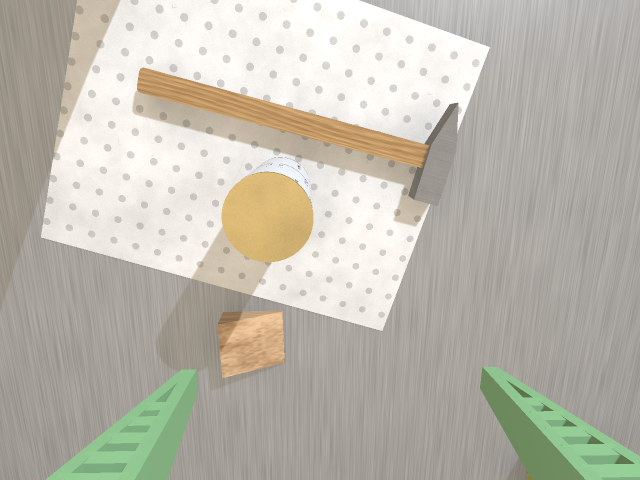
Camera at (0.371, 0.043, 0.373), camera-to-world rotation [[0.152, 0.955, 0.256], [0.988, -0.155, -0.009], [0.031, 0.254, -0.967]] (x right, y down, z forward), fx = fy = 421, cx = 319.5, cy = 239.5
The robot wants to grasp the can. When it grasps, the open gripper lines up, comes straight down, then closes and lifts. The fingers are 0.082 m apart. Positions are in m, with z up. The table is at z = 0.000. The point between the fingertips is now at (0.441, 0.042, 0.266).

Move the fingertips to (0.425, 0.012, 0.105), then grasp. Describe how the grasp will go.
It's held firmly, and lifts cleanly.

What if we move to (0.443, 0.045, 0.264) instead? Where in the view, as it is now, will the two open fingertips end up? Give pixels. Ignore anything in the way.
(211, 378) and (488, 376)
